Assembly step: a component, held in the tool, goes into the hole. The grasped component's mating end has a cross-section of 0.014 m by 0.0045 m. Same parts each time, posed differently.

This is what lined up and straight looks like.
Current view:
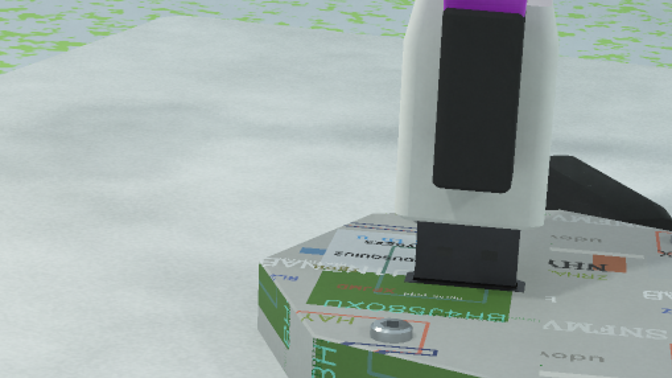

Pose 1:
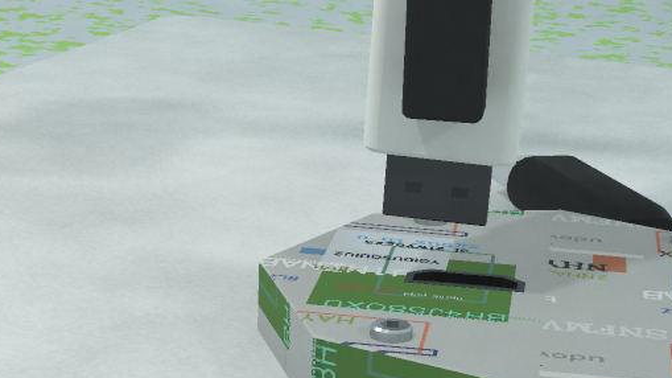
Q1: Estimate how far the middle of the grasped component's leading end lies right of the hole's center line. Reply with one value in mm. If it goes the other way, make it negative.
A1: -5
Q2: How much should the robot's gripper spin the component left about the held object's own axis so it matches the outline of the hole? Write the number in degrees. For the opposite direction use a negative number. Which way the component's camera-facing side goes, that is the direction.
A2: 0
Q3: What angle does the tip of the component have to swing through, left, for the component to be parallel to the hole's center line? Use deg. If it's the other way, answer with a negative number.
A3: -2
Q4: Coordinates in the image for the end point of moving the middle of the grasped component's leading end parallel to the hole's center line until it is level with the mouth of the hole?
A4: x=431, y=283

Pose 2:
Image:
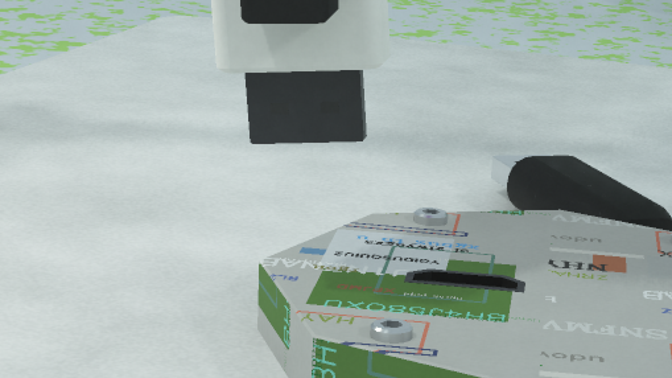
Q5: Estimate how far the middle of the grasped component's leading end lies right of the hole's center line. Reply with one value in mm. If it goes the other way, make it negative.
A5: -21
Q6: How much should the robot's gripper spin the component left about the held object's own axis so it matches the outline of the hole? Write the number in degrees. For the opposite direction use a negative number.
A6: 0
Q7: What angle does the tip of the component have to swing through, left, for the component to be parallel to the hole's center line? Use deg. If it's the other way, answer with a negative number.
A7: 6
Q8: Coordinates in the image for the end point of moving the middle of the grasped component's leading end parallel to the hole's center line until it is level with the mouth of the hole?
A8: x=303, y=312

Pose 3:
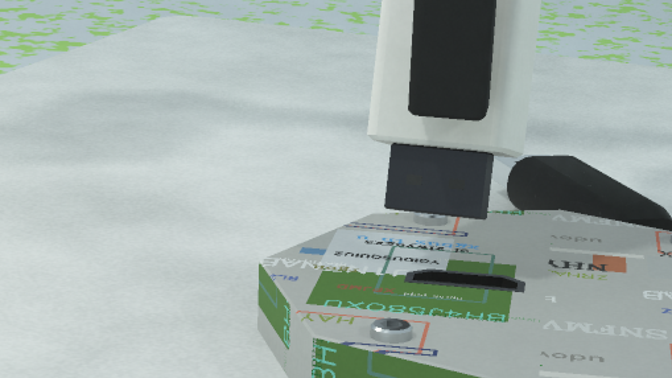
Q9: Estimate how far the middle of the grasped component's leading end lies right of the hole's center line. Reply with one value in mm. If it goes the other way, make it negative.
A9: -5
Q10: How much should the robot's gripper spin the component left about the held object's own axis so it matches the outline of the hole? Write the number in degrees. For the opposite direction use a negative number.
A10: -17
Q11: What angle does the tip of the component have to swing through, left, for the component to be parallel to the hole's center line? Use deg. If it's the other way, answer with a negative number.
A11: -3
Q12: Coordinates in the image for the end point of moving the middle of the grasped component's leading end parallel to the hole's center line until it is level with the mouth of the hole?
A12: x=433, y=277

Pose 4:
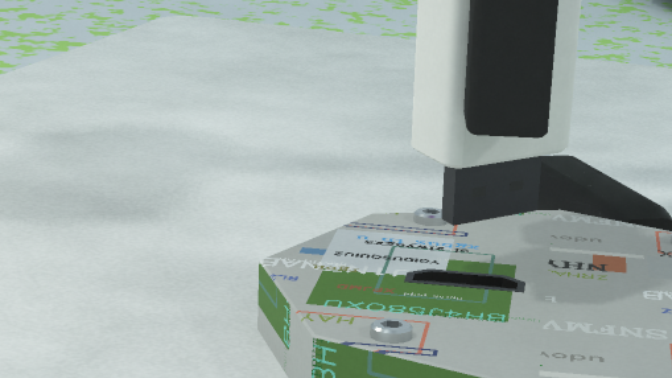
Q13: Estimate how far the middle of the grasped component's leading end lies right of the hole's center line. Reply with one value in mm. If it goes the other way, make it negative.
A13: 2
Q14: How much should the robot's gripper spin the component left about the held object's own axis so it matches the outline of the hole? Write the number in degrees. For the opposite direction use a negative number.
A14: 39
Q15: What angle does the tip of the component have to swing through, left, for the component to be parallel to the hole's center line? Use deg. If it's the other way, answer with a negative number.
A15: 0
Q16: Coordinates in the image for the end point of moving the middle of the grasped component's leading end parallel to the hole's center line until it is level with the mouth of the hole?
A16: x=480, y=285

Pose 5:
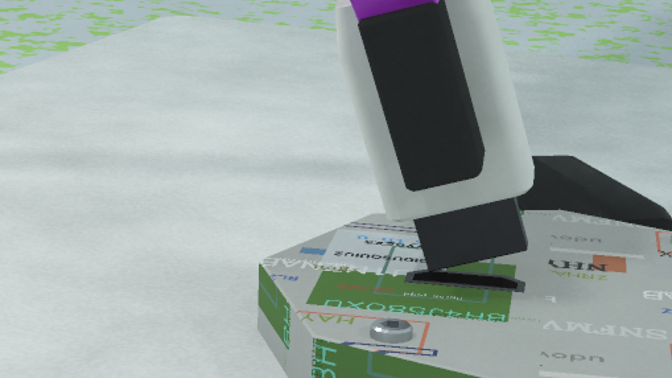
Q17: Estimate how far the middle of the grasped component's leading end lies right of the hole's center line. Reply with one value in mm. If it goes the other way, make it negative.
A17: 2
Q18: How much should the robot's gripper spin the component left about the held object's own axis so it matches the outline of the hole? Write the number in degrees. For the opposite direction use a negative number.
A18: 0
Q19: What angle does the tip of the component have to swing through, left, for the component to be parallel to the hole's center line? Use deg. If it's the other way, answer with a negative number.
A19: 19
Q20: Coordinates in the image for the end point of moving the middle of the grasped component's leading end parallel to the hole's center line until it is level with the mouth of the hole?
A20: x=477, y=281

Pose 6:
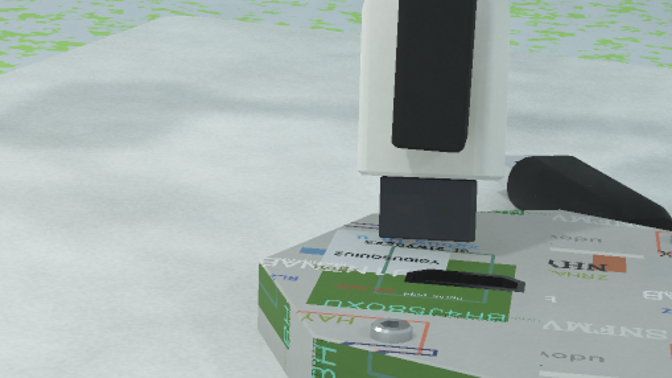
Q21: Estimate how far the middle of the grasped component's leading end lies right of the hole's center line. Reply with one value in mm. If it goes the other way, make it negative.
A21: -6
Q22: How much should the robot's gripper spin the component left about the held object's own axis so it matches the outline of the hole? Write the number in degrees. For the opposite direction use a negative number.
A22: -15
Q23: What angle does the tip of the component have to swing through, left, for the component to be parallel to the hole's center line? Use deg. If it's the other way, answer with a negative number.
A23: 2
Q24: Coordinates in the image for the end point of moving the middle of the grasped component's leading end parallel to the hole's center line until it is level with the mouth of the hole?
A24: x=428, y=246
